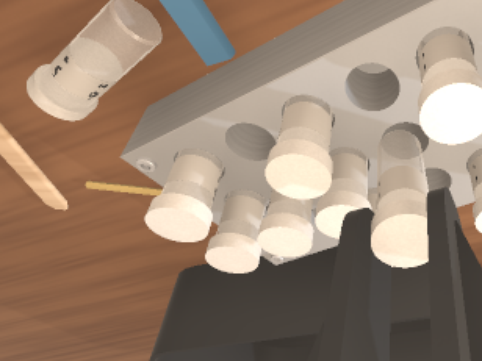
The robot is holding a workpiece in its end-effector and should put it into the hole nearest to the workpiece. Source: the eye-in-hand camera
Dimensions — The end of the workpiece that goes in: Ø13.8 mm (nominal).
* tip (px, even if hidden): (399, 149)
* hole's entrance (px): (405, 141)
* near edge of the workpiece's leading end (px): (398, 131)
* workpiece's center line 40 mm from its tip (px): (405, 230)
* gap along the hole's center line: 2.6 mm
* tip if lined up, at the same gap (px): (405, 147)
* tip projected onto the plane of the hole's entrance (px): (399, 143)
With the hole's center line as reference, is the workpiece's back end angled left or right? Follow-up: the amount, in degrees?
right, 1 degree
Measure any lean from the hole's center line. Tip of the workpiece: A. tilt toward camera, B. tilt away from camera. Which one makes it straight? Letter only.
A
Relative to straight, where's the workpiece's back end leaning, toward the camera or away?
It's leaning toward the camera.
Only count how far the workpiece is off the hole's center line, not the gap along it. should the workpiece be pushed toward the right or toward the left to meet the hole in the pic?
toward the right
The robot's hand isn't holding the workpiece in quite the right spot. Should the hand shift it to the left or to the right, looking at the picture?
It should shift it to the right.
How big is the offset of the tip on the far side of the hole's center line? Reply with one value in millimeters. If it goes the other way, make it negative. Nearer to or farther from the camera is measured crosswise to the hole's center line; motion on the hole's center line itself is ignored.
0.7
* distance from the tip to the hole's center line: 2.1 mm
